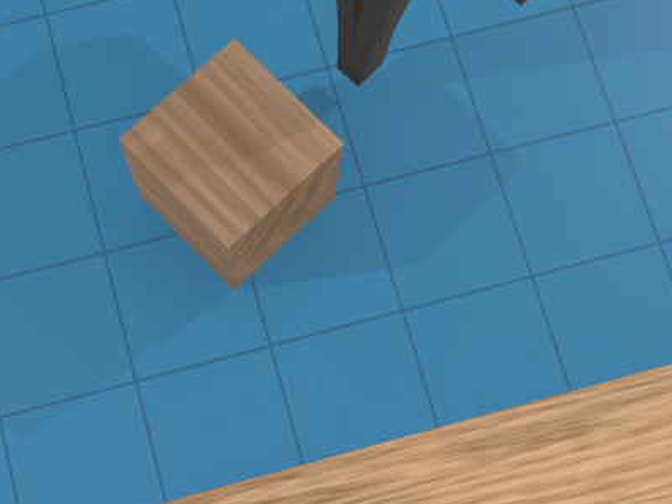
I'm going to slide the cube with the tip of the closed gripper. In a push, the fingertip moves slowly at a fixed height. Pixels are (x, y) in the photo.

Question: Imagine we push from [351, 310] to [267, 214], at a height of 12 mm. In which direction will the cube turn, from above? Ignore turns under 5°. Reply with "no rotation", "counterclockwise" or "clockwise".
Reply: no rotation
